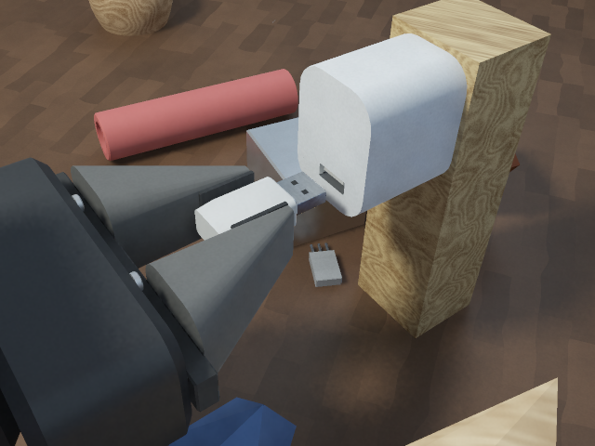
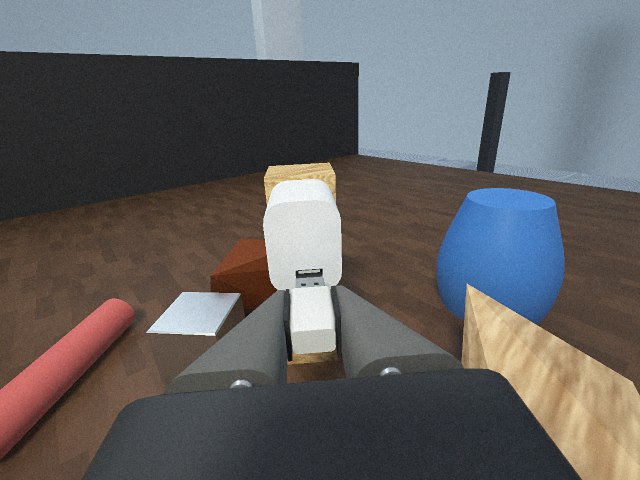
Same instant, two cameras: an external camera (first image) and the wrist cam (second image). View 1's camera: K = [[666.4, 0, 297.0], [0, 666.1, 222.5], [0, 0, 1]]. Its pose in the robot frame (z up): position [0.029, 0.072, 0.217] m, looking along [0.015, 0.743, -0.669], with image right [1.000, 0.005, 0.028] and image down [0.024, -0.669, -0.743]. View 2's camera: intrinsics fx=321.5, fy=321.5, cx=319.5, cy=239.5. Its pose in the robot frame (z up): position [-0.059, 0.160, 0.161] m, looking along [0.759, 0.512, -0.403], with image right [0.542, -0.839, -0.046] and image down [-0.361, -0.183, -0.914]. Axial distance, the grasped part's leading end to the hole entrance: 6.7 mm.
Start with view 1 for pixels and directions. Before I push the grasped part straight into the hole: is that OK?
Yes. It's lined up and straight, so slide it straight in.
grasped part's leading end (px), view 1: [314, 186]
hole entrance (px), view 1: [331, 178]
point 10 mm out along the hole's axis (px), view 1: [305, 190]
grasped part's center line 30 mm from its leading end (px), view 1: [230, 223]
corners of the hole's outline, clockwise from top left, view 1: [319, 162], [344, 183], [343, 195], [319, 175]
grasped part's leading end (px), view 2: [309, 281]
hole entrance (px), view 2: [309, 274]
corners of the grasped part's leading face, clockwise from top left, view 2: [295, 278], [323, 276], [323, 285], [296, 287]
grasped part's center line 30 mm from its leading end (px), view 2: [312, 326]
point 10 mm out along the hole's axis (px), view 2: [310, 285]
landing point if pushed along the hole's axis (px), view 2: [309, 274]
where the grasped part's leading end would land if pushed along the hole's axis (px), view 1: [331, 178]
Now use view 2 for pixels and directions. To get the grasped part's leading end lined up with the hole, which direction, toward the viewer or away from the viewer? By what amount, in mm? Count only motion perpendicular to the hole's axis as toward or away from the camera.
0.0 mm
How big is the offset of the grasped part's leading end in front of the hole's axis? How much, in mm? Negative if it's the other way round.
0.0
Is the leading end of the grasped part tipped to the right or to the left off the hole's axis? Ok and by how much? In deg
0°
